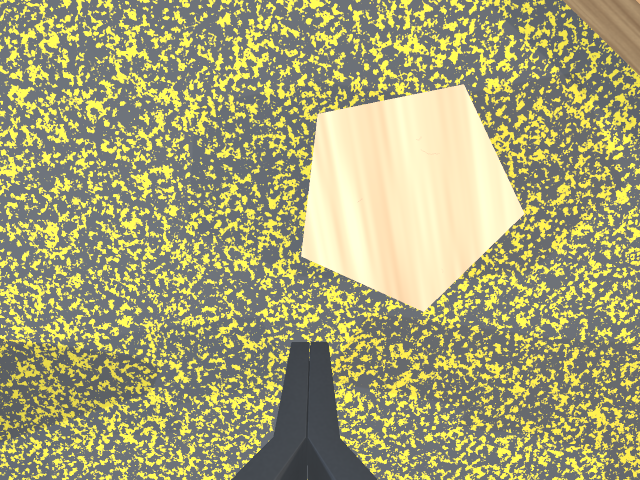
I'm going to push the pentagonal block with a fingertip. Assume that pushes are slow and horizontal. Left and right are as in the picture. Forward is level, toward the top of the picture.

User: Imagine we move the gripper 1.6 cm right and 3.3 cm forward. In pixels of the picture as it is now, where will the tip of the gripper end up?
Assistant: (376, 241)

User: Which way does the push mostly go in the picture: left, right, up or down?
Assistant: up

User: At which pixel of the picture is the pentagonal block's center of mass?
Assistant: (397, 195)

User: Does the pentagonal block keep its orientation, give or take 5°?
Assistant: Yes
